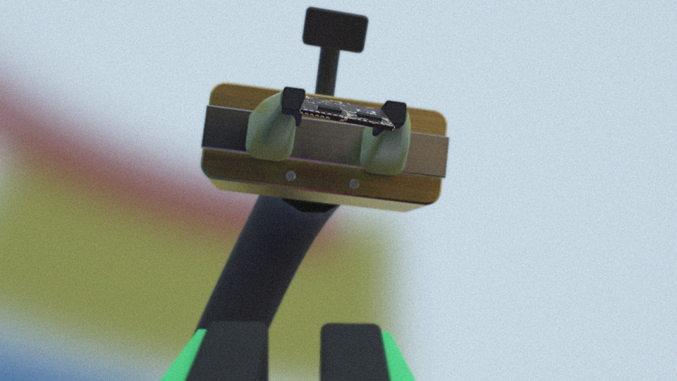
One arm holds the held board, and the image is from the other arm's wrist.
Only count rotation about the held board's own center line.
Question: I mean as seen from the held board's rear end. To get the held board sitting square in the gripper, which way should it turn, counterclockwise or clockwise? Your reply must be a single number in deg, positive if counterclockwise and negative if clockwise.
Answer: -3
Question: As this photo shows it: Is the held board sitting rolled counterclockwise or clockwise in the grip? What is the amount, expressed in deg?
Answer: 3 deg clockwise
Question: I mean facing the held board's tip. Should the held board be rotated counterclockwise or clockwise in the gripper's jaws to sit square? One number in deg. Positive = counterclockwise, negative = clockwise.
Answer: +3
